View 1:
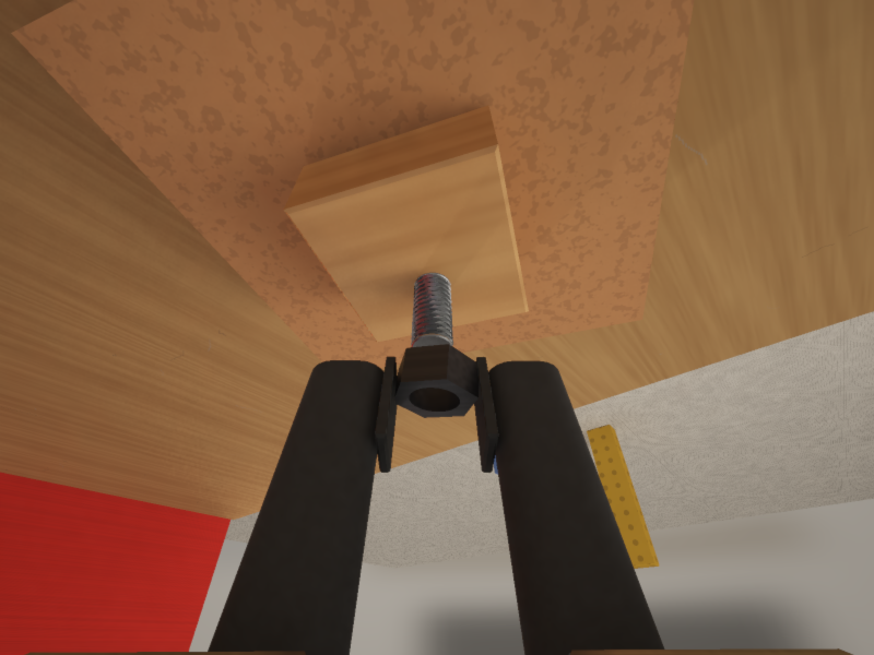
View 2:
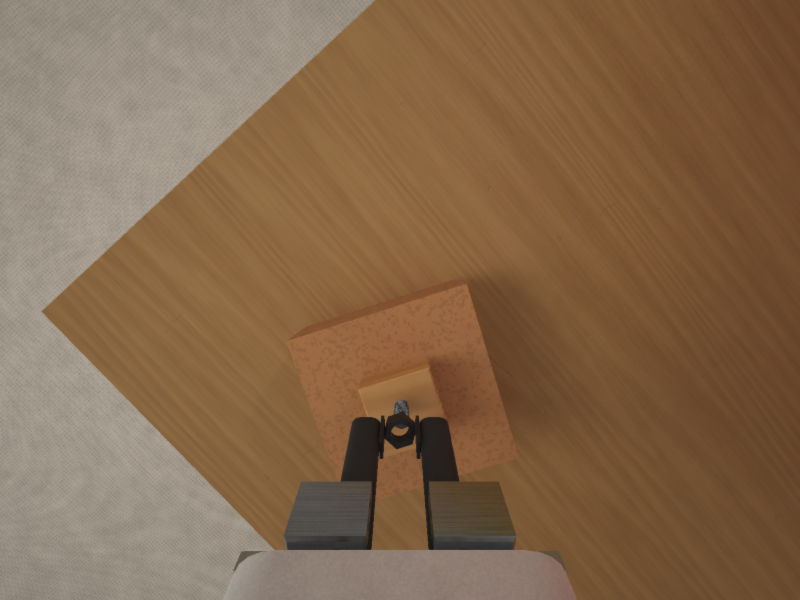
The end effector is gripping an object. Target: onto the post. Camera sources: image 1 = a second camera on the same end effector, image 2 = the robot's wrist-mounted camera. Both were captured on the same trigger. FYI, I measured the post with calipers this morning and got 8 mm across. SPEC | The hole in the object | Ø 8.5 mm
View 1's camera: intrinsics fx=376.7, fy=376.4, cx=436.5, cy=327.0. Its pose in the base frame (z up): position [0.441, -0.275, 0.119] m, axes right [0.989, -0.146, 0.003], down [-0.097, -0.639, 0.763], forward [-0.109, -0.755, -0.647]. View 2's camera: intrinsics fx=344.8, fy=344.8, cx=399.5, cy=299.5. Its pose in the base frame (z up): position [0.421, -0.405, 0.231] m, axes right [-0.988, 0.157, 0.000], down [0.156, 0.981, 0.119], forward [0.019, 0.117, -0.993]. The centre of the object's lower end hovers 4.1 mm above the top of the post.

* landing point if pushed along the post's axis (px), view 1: [437, 347]
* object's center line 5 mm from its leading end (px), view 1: [435, 390]
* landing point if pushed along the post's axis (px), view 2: [399, 422]
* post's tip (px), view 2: [401, 421]
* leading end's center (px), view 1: [437, 365]
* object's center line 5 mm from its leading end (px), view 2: [400, 431]
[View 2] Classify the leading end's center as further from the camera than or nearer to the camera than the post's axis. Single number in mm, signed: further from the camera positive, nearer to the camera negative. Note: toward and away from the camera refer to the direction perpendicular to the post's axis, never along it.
0.4
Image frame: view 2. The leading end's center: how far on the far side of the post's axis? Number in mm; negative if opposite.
0.4
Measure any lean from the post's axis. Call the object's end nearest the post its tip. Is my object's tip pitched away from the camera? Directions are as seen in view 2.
Yes.
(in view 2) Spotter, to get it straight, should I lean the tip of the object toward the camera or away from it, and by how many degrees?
Toward the camera, 2°
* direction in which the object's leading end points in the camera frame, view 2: [-0.08, -0.08, 0.99]
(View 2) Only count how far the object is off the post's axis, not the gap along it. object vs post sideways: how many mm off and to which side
1.0 mm, left
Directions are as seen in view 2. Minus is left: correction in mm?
1.0 mm
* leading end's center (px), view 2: [399, 426]
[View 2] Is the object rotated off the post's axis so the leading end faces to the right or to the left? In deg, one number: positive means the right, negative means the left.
-5
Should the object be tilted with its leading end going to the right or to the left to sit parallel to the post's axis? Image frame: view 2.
right
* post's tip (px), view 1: [432, 348]
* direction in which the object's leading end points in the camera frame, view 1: [0.08, -0.78, 0.61]
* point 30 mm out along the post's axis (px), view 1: [431, 528]
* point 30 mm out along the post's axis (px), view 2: [401, 458]
